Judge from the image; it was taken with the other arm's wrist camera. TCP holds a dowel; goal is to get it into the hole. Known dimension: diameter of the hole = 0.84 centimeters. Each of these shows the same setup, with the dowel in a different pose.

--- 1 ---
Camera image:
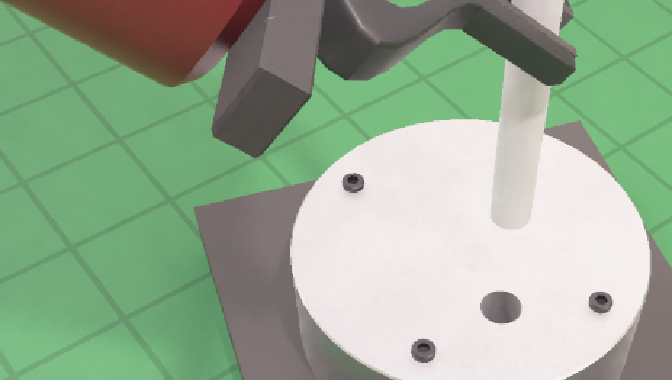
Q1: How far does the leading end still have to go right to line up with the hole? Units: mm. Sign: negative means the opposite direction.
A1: 0

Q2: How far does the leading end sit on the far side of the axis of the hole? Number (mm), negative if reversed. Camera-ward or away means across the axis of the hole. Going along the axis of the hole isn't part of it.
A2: 3
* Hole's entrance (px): (501, 307)
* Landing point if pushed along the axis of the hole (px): (500, 295)

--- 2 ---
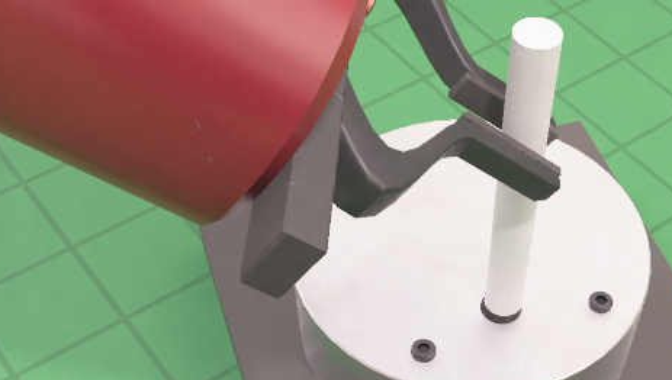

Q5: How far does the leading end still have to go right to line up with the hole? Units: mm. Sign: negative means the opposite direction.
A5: 0
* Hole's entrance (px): (501, 307)
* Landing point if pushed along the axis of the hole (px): (502, 307)

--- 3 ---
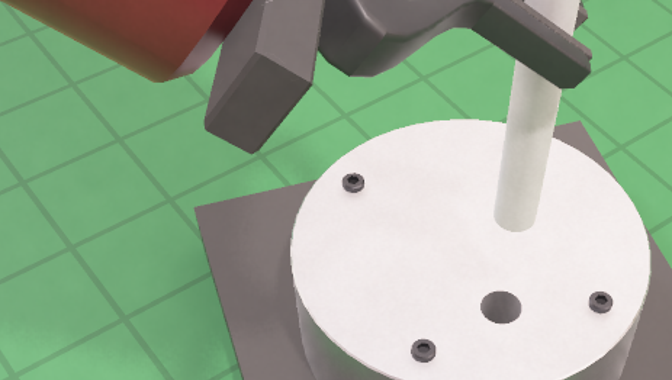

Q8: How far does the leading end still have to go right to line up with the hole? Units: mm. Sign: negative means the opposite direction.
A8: 0

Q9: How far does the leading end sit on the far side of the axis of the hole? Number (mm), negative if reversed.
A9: -2
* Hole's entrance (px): (501, 307)
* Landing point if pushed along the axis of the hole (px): (501, 314)

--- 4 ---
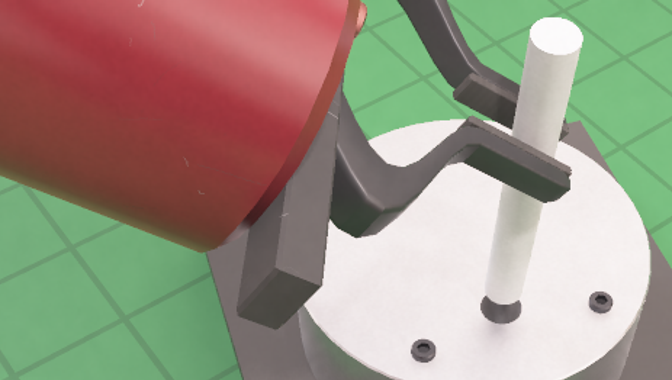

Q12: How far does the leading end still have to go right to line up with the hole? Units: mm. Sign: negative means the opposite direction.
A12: 0

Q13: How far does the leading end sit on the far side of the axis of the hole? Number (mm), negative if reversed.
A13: 0
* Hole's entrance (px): (501, 307)
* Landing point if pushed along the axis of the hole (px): (500, 307)

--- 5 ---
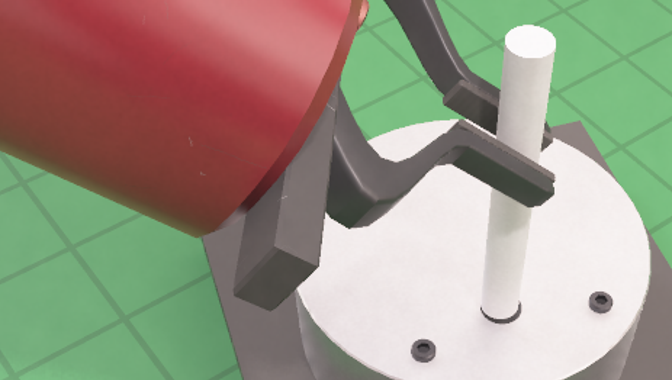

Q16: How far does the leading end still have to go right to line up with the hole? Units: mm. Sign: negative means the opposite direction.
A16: 0

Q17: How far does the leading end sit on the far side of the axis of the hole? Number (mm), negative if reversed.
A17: 0
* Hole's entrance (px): (501, 307)
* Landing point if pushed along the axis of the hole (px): (499, 307)

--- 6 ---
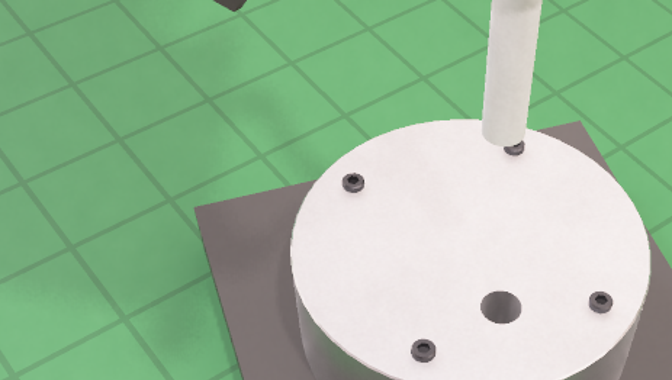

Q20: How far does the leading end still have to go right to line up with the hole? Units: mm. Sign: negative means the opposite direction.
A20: 3

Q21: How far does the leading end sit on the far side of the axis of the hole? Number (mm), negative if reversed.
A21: 7
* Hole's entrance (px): (501, 307)
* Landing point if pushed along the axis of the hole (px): (487, 279)

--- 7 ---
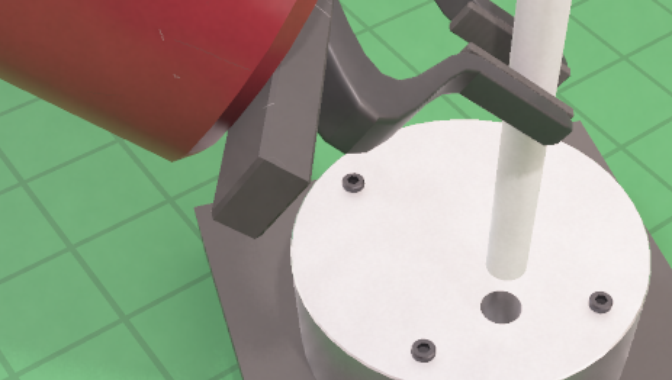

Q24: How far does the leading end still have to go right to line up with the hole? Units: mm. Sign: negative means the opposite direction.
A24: 0

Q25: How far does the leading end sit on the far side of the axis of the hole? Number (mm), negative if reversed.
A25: -4
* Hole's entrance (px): (501, 307)
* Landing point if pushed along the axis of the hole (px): (498, 323)

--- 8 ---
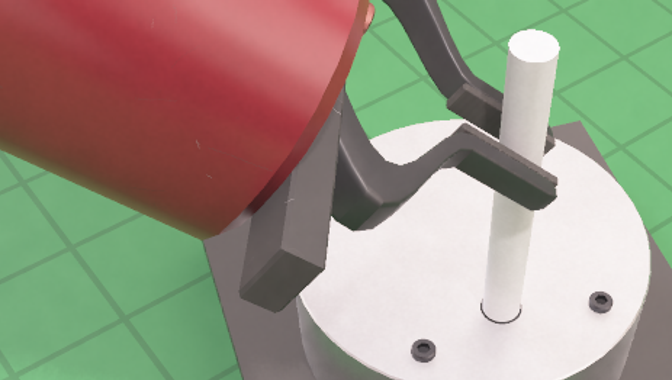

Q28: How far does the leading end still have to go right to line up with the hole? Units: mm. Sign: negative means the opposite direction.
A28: 0

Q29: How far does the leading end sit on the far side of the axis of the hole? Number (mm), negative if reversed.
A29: 0
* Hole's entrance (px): (501, 307)
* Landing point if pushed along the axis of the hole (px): (501, 307)
